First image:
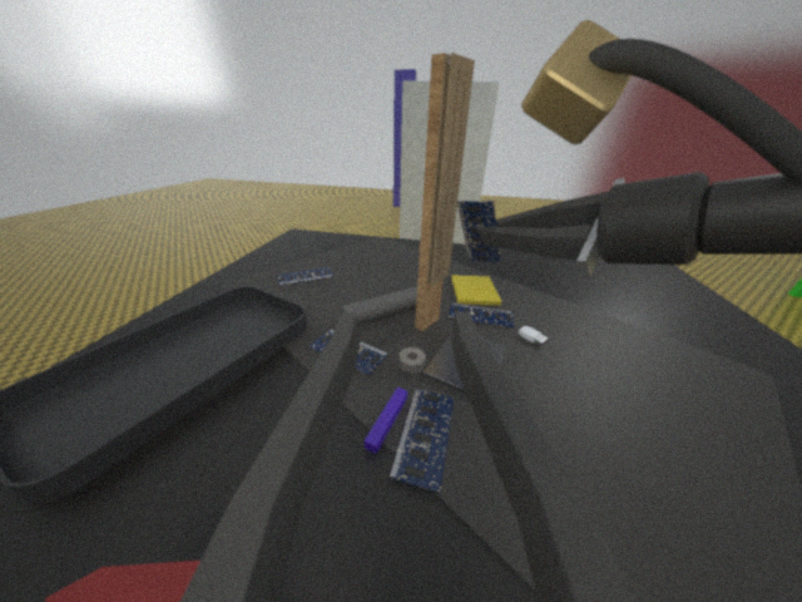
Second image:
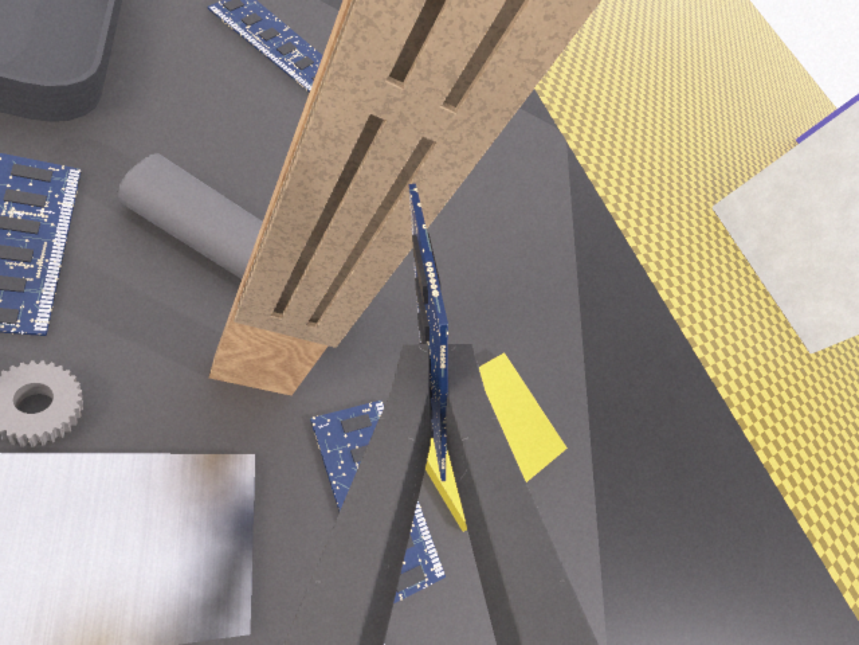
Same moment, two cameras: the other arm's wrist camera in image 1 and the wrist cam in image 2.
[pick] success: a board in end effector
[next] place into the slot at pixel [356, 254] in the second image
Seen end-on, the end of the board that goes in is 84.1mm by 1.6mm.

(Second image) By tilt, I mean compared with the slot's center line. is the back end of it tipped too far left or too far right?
right

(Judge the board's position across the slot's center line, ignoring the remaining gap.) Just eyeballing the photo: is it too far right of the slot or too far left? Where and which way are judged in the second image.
It's too far right.

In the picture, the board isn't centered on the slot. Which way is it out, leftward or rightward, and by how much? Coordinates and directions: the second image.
Rightward, 18.0 mm

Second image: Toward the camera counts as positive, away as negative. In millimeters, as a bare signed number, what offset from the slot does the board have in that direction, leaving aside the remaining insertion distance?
-8.7

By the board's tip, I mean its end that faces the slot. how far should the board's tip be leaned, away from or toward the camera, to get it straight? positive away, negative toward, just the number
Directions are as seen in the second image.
-5°

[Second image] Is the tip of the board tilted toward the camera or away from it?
away

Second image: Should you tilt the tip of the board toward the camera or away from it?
toward

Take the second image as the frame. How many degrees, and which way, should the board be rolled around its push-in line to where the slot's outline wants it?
28° clockwise.

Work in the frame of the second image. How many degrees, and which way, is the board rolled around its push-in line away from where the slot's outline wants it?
28° counterclockwise.

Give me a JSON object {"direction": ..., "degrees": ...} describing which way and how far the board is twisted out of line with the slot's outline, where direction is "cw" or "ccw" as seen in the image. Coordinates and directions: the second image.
{"direction": "ccw", "degrees": 28}
